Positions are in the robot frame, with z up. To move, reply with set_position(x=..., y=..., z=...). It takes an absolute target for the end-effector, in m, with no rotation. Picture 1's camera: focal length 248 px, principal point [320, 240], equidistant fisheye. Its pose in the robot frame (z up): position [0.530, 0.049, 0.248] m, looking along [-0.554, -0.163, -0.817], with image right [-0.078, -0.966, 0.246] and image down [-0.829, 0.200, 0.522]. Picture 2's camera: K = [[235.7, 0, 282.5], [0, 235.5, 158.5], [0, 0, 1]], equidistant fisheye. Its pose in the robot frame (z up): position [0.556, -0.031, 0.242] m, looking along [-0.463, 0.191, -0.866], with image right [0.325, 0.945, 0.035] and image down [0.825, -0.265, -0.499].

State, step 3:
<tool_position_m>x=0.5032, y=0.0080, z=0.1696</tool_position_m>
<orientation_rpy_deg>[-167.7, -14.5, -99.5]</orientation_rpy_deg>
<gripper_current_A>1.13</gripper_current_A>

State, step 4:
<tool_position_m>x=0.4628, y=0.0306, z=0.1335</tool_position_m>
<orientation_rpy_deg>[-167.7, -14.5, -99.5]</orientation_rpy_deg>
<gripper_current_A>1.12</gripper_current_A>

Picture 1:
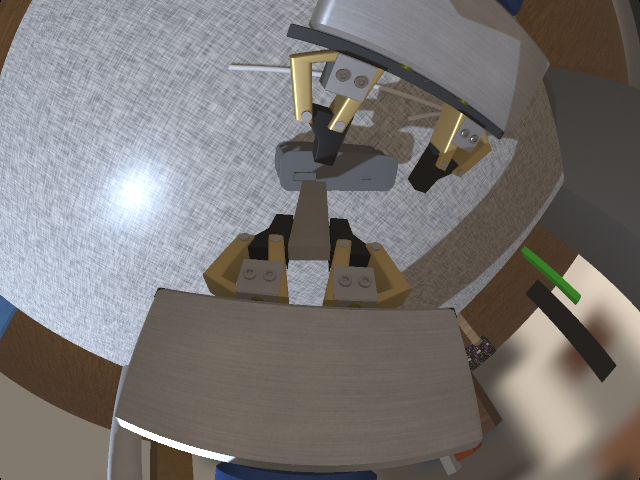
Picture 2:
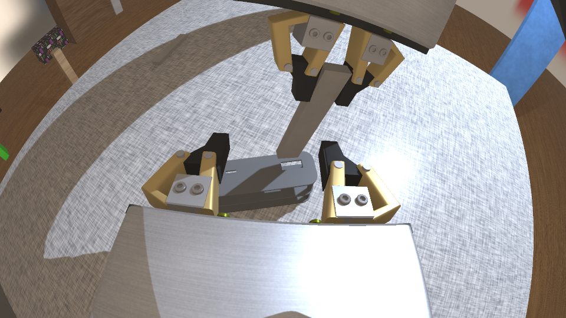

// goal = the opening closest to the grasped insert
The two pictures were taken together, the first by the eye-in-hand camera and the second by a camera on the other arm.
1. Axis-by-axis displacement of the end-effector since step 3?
x=-0.0404, y=0.0226, z=-0.0361
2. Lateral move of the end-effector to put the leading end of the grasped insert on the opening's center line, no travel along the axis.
set_position(x=0.4671, y=0.0346, z=0.1335)
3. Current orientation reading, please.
[-167.7, -14.5, -99.5]
